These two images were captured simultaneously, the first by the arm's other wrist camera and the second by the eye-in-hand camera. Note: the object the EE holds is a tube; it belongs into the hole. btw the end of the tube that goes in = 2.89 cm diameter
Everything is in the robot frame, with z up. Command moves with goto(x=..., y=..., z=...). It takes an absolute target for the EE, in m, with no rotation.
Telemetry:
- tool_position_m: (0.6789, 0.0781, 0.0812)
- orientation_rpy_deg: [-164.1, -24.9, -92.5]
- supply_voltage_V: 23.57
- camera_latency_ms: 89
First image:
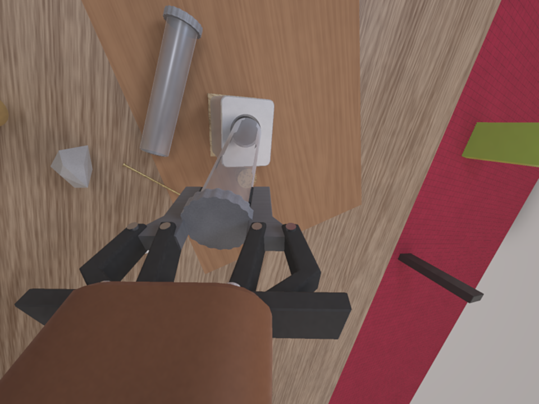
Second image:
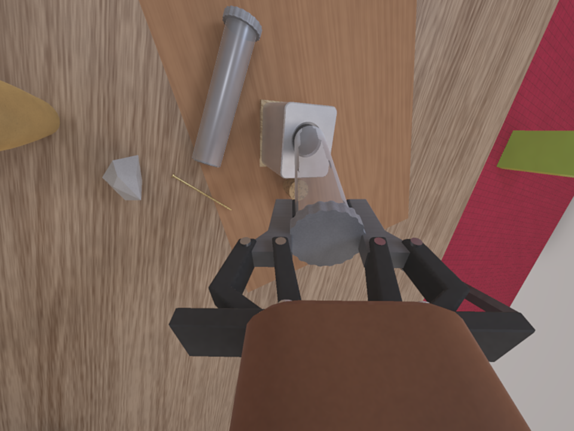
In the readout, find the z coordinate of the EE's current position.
0.0812 m
